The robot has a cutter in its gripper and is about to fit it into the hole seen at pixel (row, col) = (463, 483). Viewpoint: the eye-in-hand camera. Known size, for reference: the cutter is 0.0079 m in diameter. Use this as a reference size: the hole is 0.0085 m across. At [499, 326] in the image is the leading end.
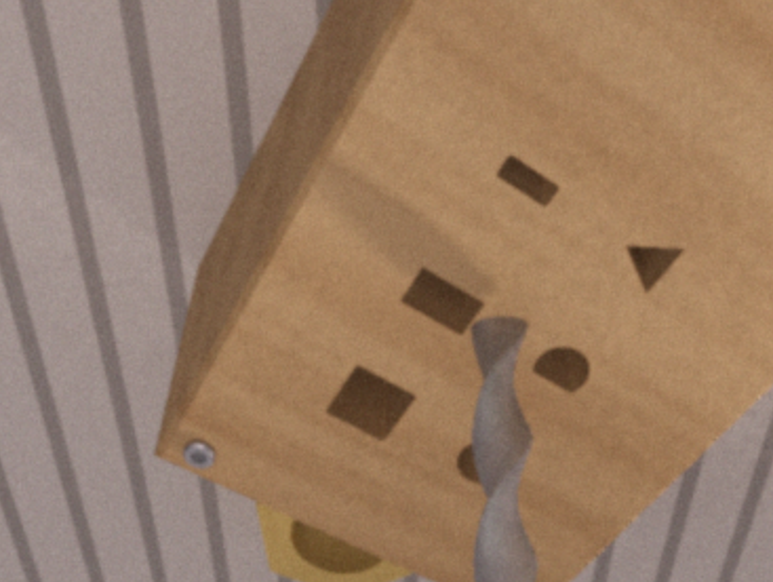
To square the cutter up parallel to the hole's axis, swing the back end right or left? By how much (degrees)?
0°
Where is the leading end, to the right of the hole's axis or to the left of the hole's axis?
Right
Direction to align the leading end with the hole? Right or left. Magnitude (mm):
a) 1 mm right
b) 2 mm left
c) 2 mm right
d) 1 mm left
b
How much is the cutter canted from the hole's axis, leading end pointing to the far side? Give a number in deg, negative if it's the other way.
-9
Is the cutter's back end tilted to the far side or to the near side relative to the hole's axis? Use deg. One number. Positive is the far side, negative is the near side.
9
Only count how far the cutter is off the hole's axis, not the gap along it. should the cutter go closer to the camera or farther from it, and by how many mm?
farther from the camera, 26 mm
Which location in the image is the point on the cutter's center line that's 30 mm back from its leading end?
[504, 503]
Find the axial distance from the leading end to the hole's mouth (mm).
3 mm
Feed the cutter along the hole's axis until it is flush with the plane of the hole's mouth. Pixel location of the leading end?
[499, 313]
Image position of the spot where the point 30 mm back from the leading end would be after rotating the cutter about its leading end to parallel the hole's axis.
[502, 476]
